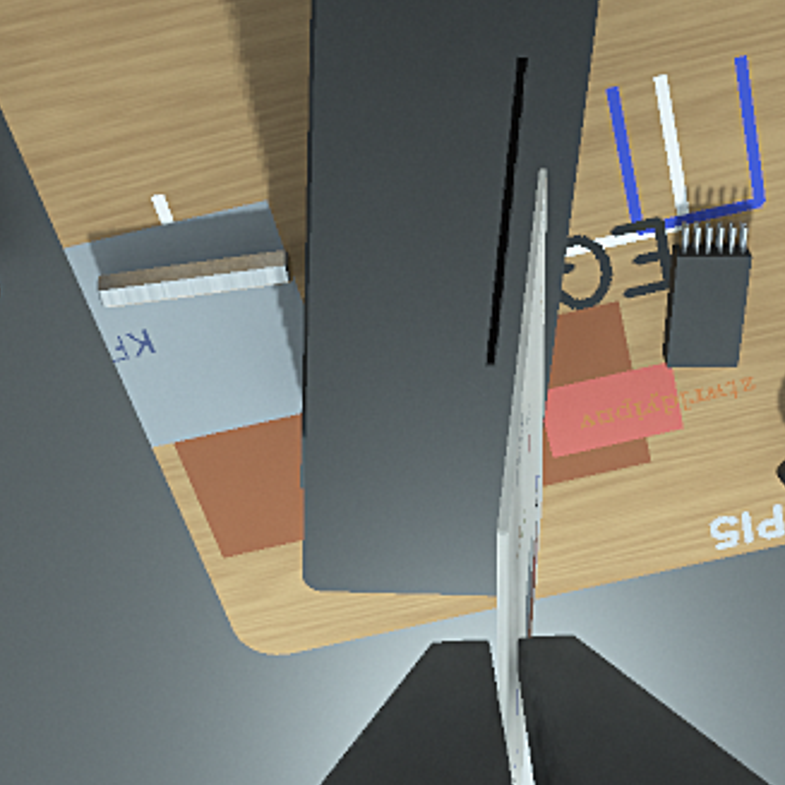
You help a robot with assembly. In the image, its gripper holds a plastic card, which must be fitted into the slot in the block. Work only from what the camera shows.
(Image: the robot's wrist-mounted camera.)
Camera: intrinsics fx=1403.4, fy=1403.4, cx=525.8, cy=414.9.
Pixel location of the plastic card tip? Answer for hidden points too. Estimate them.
(541, 344)
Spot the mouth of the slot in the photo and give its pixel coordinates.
(505, 221)
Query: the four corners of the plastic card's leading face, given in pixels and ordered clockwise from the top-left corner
(539, 178), (546, 178), (542, 491), (536, 491)
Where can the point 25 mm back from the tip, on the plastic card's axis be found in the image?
(533, 433)
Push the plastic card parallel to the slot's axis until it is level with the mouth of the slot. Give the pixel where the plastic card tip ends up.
(523, 249)
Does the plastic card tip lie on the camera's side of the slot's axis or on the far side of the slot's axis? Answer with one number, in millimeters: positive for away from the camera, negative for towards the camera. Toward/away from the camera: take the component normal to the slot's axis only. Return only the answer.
6
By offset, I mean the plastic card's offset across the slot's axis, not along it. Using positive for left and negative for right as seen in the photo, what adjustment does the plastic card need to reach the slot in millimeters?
+2 mm
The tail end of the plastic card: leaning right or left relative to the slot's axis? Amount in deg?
7° left
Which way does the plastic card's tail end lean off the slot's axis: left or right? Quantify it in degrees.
7° left
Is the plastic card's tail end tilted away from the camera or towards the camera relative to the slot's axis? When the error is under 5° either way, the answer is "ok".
ok
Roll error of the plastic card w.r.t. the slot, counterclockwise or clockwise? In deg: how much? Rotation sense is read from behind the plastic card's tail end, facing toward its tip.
6° counterclockwise
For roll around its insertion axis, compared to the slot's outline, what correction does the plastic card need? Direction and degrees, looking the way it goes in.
Clockwise 6°
